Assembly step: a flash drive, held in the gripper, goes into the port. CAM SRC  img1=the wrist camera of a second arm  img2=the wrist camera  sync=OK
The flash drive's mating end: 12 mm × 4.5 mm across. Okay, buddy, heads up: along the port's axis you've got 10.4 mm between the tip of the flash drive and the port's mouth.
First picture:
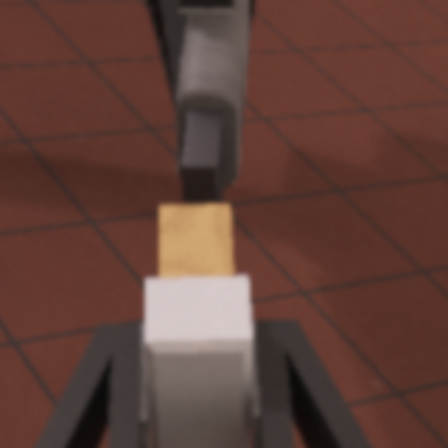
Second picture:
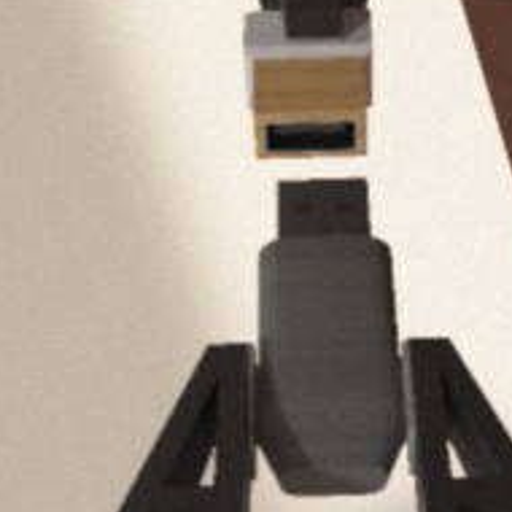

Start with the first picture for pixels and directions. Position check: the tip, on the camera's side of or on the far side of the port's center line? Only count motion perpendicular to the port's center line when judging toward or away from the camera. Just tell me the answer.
far side
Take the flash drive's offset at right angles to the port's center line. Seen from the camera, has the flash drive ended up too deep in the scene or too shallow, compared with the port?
Too deep
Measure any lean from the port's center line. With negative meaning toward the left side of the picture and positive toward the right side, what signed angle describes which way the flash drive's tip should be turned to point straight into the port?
+5°
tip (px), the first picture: (200, 203)
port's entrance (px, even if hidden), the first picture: (196, 252)
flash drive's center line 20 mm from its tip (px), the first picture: (211, 107)
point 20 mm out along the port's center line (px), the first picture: (193, 146)
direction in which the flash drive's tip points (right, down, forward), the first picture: [-0.07, 0.68, -0.73]
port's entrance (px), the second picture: (310, 136)
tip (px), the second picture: (322, 188)
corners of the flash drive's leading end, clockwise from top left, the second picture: (276, 178), (368, 175), (368, 199), (277, 202)
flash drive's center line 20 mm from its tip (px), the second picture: (326, 304)
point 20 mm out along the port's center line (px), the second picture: (312, 233)
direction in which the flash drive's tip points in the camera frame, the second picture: [-0.03, -0.76, 0.64]
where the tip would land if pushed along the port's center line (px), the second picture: (321, 140)
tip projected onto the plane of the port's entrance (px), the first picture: (202, 260)
